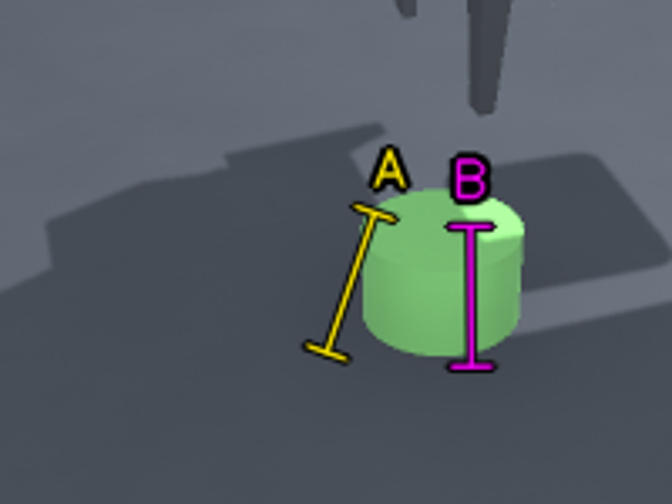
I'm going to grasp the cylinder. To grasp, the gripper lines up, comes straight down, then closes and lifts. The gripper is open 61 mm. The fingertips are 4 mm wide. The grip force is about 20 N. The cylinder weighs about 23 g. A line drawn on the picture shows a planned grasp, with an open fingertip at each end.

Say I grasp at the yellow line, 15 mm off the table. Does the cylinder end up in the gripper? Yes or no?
No
